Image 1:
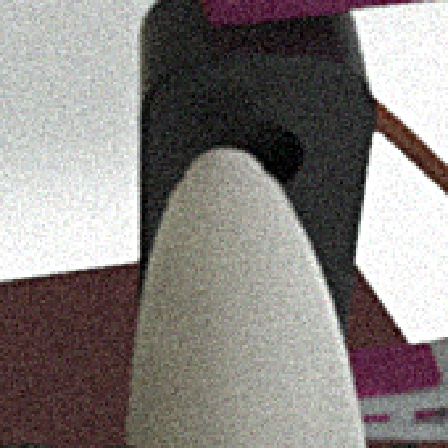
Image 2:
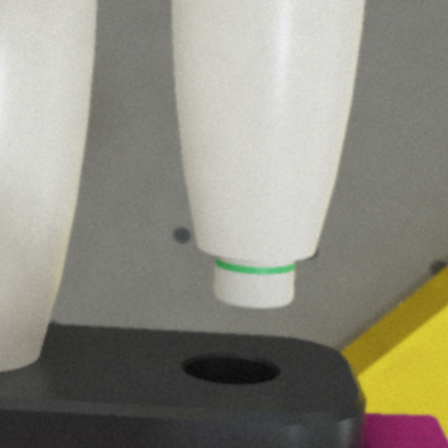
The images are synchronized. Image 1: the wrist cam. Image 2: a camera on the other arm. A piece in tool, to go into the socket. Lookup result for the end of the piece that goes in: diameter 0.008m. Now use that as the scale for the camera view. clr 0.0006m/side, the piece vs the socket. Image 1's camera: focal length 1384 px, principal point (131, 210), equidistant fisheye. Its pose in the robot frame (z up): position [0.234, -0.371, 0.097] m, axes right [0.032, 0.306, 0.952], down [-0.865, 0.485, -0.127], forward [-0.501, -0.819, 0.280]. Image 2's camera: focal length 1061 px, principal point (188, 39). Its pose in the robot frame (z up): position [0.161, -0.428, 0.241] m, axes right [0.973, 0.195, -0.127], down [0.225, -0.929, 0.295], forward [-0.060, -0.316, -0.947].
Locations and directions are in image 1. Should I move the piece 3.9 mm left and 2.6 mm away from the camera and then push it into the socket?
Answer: Not yet. That move goes the wrong way. Shift the piece 3.9 mm right and 2.6 mm away from the camera. Then guide it straight in.

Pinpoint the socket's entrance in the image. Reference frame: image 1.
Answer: (259, 158)

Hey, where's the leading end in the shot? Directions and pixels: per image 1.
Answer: (224, 178)

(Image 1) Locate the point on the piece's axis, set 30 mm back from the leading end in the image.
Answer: (241, 396)

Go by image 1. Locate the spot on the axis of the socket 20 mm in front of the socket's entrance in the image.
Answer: (273, 286)

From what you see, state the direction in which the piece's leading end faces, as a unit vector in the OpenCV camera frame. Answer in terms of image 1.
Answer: [0.00, -0.65, 0.76]

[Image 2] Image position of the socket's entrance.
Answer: (230, 368)

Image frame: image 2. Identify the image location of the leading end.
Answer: (253, 297)

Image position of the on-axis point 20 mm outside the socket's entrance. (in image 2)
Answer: (240, 164)

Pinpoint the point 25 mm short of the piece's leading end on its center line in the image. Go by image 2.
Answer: (264, 52)

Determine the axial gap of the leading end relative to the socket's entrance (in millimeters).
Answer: 6.0 mm

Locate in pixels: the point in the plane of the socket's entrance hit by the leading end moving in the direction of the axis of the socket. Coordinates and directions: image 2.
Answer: (250, 356)

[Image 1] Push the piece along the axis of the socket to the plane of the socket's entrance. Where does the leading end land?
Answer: (221, 142)

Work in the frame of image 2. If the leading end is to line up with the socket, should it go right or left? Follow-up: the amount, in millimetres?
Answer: left, 1.9 mm

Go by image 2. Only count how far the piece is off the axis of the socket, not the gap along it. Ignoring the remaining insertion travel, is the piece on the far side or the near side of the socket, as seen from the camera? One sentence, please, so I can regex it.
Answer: It is on the far side.

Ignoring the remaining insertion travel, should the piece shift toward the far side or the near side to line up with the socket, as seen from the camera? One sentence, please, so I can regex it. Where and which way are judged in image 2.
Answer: It should shift toward the near side.
